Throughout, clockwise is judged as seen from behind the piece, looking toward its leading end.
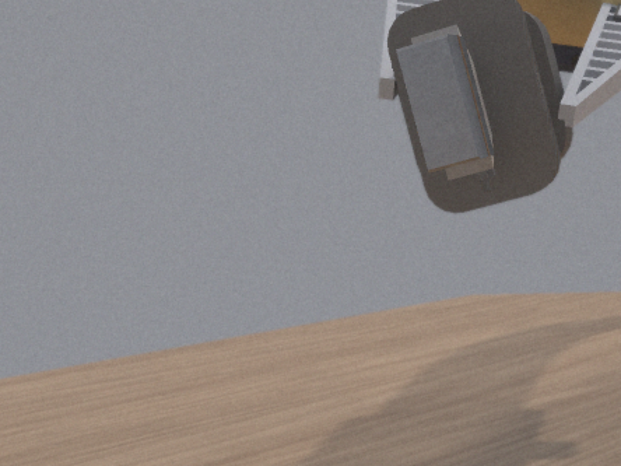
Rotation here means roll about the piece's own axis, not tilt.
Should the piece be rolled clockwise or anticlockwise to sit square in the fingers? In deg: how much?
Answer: 24° anticlockwise
